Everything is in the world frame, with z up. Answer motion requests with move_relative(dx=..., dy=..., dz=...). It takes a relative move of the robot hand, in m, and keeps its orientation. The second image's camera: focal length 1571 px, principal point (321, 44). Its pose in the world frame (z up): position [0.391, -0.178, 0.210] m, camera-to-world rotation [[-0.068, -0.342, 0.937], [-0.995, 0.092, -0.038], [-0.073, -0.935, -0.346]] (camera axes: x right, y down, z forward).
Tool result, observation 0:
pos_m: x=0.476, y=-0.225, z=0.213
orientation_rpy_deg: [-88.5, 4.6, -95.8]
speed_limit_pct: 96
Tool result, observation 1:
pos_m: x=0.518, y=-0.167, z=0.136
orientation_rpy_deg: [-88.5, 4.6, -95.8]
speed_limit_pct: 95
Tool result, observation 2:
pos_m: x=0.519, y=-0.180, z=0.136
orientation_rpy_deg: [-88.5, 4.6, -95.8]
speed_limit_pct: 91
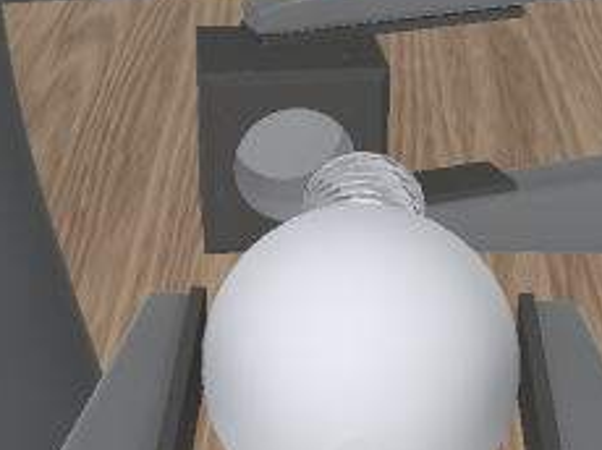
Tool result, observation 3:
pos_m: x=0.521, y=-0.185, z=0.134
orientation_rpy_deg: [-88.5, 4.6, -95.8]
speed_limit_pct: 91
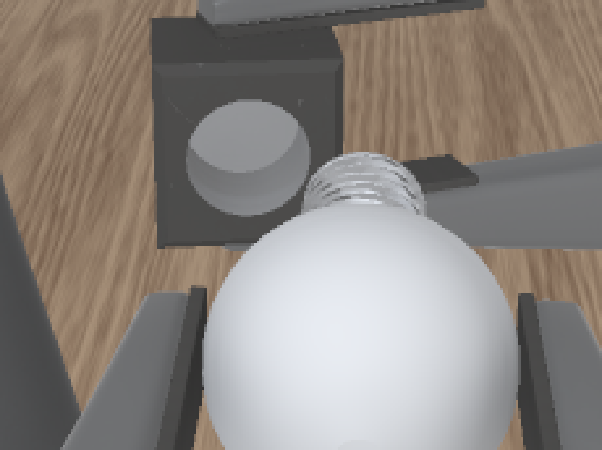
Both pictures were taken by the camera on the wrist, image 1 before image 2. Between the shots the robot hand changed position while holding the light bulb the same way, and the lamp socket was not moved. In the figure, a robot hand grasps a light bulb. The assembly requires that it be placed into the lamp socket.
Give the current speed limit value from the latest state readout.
91%
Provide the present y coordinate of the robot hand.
-0.185
